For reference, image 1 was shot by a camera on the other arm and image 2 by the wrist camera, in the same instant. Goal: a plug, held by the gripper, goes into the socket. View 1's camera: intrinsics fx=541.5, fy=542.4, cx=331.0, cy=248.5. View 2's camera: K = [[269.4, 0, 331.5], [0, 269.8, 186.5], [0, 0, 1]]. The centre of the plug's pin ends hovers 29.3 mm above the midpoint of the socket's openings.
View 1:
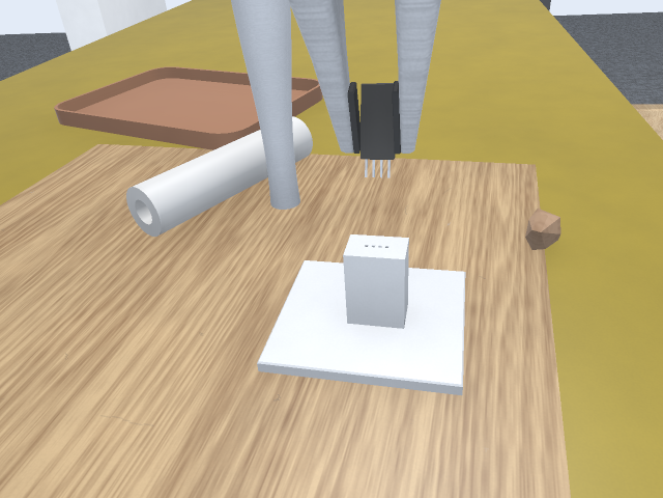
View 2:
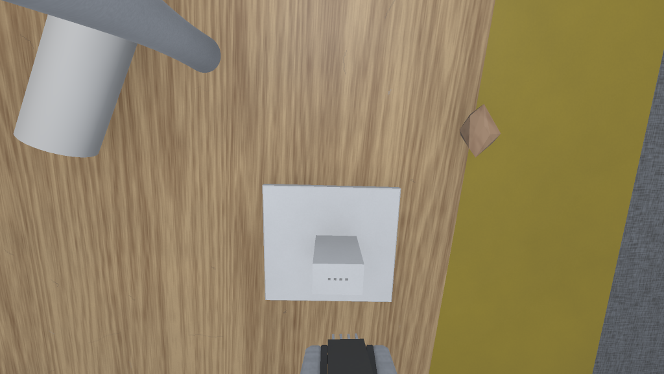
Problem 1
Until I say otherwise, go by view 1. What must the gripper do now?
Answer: Tilt the plug's rear end 2° left and 15° closer to the camera, pivoting on its tip. Move the plug 1 mm left and 3 mm farther from the camera. Then slide it straight in.
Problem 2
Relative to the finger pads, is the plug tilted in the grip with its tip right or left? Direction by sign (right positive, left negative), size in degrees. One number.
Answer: -1
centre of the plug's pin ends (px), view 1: (377, 177)
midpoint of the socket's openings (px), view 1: (376, 246)
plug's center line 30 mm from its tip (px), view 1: (379, 83)
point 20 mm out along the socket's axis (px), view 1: (375, 198)
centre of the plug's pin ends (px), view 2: (344, 334)
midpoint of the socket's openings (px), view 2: (337, 279)
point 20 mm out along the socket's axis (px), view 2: (339, 309)
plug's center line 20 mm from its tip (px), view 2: (349, 372)
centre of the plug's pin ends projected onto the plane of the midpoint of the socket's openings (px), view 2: (340, 285)
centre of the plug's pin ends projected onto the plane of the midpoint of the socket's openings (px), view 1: (378, 250)
